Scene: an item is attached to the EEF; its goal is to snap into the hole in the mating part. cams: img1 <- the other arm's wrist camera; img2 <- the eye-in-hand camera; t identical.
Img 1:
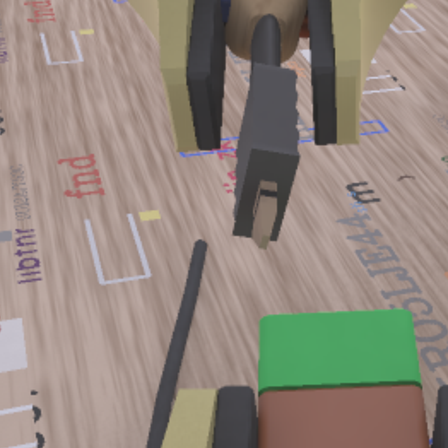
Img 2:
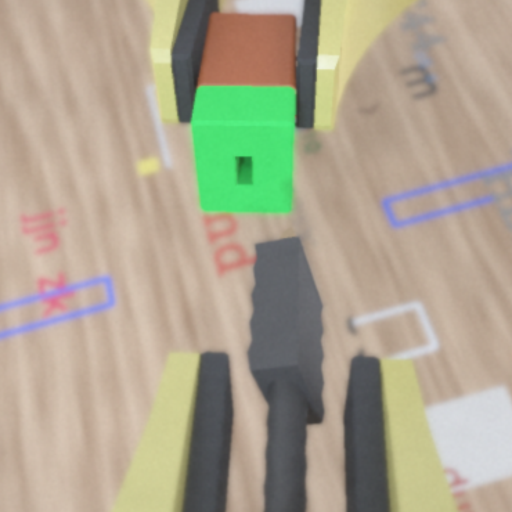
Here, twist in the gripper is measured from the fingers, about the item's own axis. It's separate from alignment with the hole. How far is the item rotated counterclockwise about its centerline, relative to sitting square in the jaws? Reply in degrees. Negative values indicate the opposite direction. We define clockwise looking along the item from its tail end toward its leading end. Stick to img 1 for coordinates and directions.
15
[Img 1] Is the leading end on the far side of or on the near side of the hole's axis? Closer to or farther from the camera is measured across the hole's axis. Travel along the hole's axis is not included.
Near side
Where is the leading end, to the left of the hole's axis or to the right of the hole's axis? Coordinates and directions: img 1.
Left
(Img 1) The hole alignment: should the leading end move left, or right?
Right
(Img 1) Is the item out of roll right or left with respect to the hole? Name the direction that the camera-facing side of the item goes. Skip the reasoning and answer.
Right
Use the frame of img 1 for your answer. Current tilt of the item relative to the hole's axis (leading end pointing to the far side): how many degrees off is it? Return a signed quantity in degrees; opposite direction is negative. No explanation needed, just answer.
-1
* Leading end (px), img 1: (264, 242)
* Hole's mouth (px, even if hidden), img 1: (336, 364)
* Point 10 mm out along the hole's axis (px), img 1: (331, 274)
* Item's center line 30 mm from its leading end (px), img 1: (265, 54)
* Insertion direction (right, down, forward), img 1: [0.03, 0.75, -0.66]
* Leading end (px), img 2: (291, 233)
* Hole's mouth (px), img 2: (244, 172)
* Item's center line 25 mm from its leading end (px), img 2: (286, 448)
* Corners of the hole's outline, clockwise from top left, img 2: (235, 157), (251, 157), (252, 186), (236, 185)
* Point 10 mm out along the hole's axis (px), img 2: (238, 232)
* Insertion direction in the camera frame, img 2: [0.04, -0.78, 0.63]
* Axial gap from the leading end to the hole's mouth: 12.2 mm
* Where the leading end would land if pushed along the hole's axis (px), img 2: (293, 158)
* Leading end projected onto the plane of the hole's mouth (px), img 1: (263, 350)
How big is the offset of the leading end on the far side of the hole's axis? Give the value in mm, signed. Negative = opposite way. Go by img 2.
-2.6
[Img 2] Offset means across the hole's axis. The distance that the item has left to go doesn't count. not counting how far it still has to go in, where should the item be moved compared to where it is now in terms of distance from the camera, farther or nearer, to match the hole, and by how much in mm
farther, 2.6 mm
